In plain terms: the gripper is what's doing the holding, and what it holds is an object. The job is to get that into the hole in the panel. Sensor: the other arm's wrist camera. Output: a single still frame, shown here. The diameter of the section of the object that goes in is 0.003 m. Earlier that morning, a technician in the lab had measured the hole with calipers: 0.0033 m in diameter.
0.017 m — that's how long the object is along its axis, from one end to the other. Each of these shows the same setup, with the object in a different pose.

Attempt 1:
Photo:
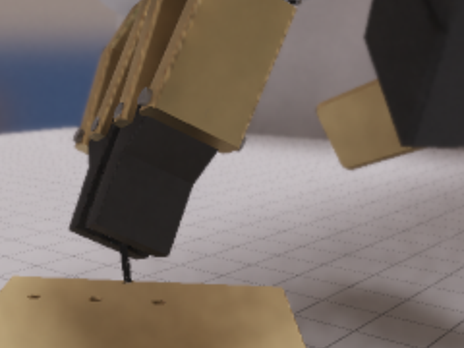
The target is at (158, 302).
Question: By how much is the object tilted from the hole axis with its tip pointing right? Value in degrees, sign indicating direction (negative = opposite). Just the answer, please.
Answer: +8
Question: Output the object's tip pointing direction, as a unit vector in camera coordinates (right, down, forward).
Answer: [0.12, 0.97, -0.22]

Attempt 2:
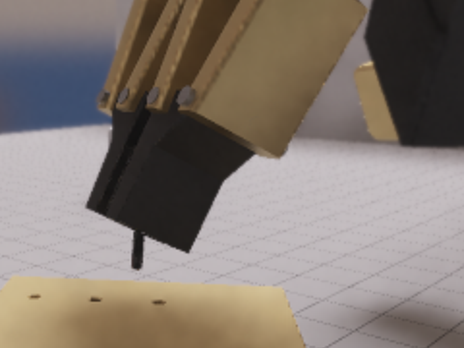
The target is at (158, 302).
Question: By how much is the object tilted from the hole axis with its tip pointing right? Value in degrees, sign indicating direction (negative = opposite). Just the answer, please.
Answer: -4
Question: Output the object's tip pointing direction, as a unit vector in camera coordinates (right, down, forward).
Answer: [-0.06, 0.98, 0.18]

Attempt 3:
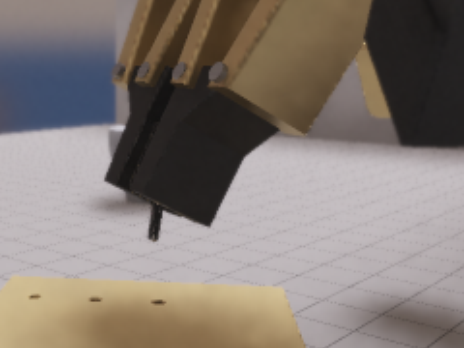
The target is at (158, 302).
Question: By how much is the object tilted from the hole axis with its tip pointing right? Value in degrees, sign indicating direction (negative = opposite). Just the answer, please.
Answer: -8
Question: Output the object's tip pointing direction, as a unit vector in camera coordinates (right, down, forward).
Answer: [-0.10, 0.95, 0.30]

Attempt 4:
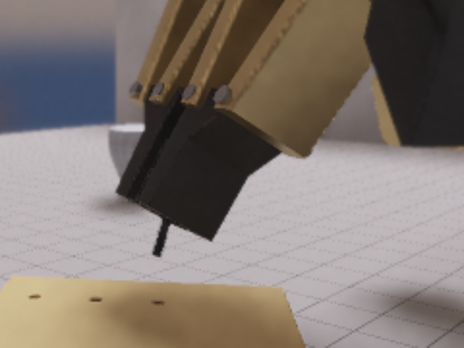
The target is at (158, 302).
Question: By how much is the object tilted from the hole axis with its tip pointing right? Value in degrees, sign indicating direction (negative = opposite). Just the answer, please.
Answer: -16
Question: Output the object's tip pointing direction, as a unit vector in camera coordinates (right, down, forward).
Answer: [-0.29, 0.95, -0.08]

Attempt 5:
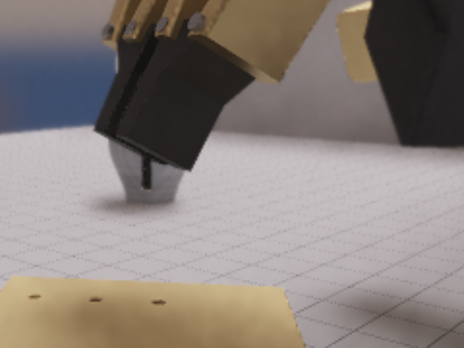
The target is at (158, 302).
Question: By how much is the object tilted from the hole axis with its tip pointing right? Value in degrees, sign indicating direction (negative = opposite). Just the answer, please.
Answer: +1
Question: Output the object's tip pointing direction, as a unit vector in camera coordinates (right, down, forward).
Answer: [0.01, 1.00, 0.03]

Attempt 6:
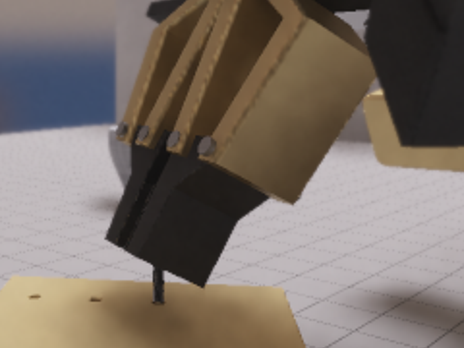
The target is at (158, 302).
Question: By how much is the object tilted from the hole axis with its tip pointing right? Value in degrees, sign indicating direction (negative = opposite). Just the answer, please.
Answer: 0
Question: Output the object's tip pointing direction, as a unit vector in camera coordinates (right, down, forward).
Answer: [0.01, 1.00, 0.05]
